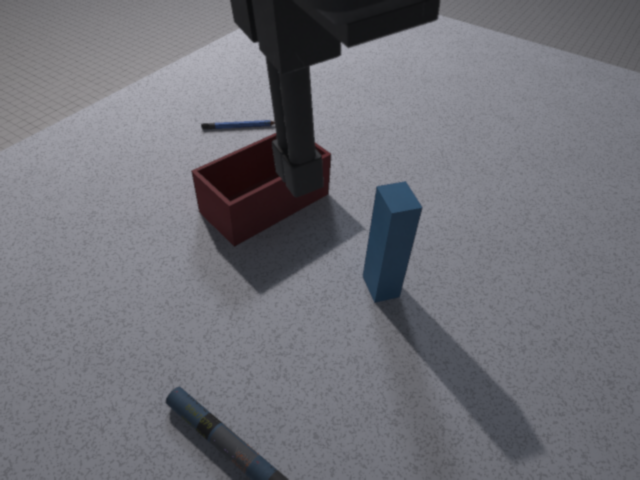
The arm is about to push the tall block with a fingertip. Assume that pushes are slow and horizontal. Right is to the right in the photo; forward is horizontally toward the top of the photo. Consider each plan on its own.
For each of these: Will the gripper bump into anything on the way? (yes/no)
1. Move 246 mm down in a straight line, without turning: yes
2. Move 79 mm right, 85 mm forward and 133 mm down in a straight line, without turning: no
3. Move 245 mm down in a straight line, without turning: yes
